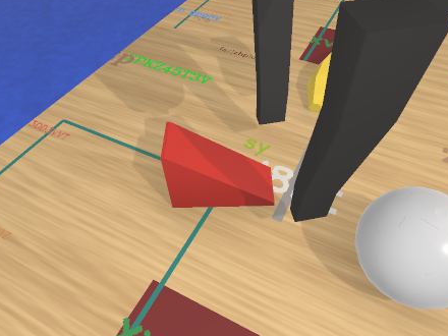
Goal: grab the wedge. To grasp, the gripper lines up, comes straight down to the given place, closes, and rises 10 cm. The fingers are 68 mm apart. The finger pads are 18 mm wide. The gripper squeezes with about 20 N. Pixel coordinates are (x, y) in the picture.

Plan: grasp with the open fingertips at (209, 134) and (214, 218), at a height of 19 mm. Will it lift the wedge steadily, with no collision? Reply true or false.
true
